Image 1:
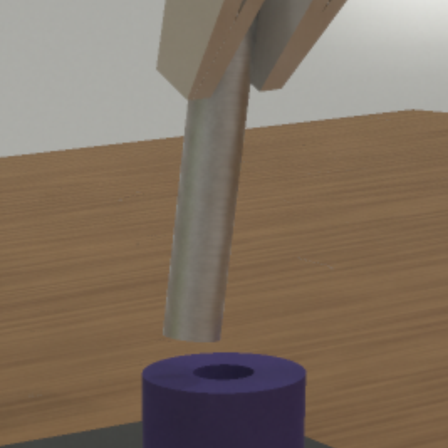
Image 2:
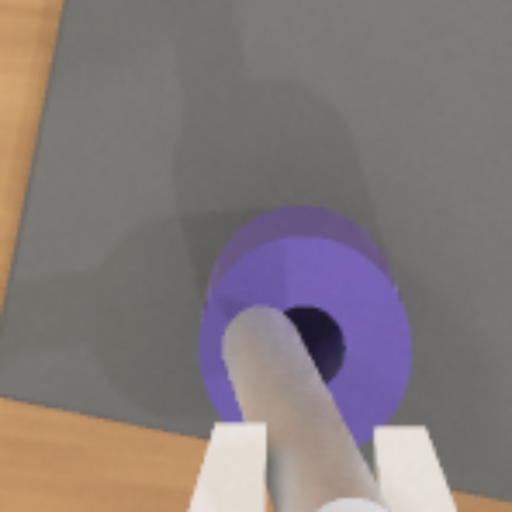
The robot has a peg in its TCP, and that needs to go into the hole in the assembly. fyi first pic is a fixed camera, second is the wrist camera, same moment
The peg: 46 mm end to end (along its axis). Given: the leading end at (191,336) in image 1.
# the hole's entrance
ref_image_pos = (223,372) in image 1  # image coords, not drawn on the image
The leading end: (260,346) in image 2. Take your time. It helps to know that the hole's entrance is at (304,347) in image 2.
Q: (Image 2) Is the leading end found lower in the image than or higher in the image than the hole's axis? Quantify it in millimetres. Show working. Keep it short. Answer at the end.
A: Leading end at (260,346), hole at (304,347)
Gap along the axis ≈ 4.9 mm
Pushed straight in, it lands at (261,332)
Its miss has a component of 15.2 px up in the image
Scale that way ≈ 11.14 px/mm
Offset = 15.2 / 11.14 = 1.4 mm
So: higher, 1.4 mm

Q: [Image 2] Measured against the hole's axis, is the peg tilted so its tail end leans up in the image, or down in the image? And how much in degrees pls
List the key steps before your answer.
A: Leading end at (260,346)
30 mm back along its center line: (311,465)
If it were straight, that would be at (257,458)
The difference has a component of 8.4 px down in the image
At about 14.83 px/mm, that's 8.4 / 14.83 = 0.6 mm
Its tail end leans asin(0.6 / 30) = 1° that way, so its leading end points up in the image
So: down, 1°

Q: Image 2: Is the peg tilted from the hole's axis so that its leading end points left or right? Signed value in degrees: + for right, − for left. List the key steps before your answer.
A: Leading end at (260,346)
30 mm back along its center line: (311,465)
If it were straight, that would be at (257,458)
The difference has a component of 54.0 px right
At about 13.84 px/mm, that's 54.0 / 13.84 = 3.9 mm
Its tail end leans asin(3.9 / 30) = 7° that way, so its leading end points left
So: -7
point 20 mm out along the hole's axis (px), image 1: (225,210)
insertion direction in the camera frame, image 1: [0.04, 0.94, 0.34]
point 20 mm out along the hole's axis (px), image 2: (310,413)
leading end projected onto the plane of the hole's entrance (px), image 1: (191,376)
